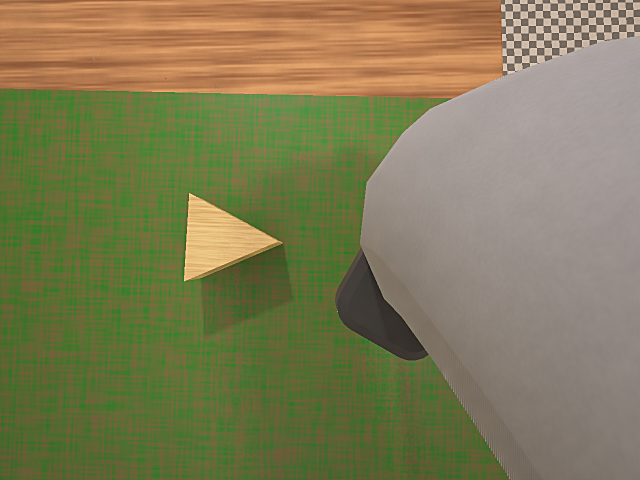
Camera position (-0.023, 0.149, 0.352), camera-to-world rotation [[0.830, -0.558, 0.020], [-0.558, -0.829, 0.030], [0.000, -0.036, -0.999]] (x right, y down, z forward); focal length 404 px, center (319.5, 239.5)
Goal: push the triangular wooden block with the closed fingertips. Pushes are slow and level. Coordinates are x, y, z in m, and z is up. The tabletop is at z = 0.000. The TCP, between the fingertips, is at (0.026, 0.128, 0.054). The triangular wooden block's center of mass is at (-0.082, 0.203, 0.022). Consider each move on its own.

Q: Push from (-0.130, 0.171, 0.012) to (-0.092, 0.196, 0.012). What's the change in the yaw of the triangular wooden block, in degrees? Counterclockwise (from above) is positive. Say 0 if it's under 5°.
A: -20

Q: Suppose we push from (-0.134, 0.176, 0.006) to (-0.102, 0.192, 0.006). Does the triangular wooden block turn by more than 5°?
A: Yes

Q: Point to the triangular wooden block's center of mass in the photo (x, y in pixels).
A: (223, 239)

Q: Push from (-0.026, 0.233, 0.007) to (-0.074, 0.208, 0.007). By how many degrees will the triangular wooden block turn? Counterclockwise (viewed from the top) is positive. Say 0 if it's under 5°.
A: 0

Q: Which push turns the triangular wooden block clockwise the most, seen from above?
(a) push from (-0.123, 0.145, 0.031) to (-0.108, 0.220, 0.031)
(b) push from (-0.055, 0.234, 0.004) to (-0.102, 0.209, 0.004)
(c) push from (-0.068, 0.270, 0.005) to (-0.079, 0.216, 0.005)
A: (a)
